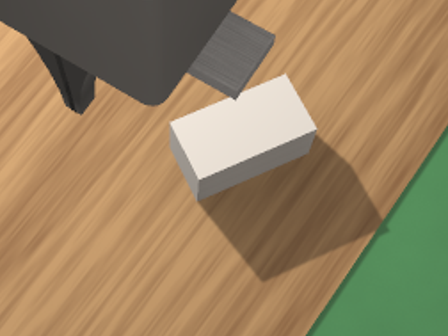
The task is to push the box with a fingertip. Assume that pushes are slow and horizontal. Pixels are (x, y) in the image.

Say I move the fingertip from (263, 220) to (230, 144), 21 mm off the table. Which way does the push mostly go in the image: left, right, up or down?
up

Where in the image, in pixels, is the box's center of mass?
(241, 138)

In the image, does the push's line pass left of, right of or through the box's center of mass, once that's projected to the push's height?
Left of it

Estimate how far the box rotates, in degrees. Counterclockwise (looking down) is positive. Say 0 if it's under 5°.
-23
